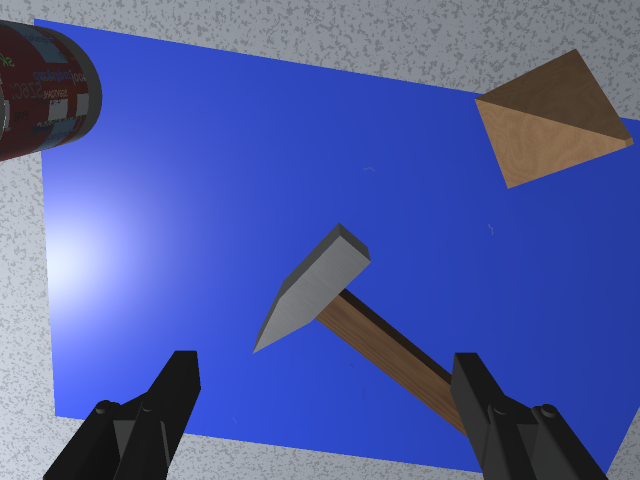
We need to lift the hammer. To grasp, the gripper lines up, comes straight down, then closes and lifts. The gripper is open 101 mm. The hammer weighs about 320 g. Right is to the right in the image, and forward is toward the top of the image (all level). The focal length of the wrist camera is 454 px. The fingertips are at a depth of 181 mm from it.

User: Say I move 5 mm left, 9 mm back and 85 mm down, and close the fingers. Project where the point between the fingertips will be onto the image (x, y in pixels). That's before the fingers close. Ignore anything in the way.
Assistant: [317, 295]

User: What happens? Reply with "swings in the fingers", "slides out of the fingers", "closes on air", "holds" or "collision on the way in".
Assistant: holds
